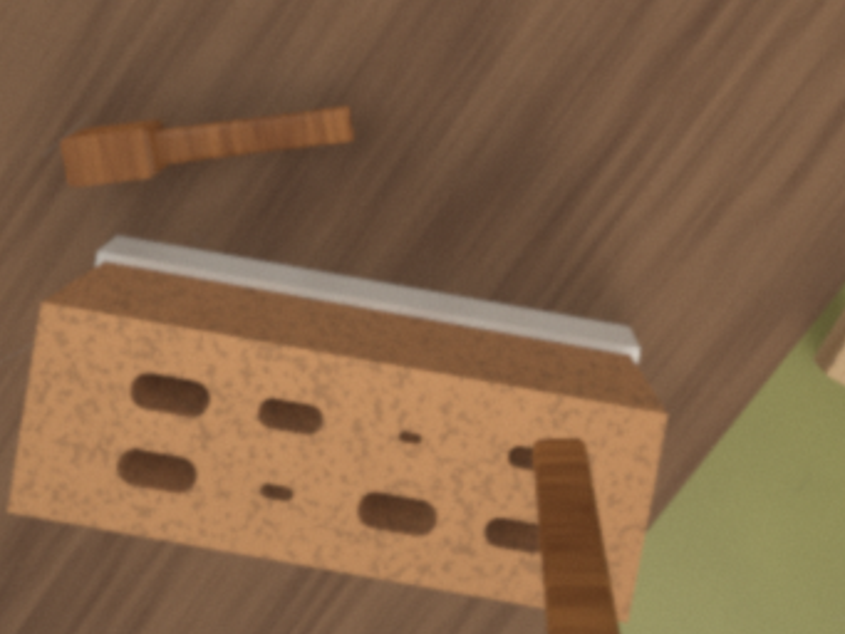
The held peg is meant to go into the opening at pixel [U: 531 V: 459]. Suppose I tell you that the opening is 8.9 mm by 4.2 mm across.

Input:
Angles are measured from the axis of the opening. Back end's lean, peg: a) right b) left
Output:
b

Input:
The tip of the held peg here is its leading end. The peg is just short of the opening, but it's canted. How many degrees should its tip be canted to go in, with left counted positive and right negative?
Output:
+6°

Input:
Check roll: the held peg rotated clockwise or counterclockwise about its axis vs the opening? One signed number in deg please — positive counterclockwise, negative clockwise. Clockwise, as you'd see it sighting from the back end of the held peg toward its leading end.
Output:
14

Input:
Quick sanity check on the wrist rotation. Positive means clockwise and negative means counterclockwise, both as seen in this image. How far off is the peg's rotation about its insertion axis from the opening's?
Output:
-14°

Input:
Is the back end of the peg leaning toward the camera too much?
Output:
No

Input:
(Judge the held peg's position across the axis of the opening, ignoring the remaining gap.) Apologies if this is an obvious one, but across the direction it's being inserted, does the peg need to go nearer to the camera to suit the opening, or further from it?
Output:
further

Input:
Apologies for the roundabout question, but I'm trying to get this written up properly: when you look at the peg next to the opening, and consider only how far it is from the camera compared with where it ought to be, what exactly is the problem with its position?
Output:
It's too close to the camera

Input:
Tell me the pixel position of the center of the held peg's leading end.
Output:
(559, 446)

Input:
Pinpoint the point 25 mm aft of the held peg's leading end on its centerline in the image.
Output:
(577, 588)

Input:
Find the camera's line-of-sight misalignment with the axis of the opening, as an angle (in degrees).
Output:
28 degrees

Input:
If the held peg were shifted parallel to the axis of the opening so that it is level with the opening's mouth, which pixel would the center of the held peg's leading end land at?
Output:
(532, 359)

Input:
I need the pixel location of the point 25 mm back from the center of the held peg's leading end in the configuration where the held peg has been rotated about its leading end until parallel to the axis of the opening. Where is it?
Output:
(592, 554)
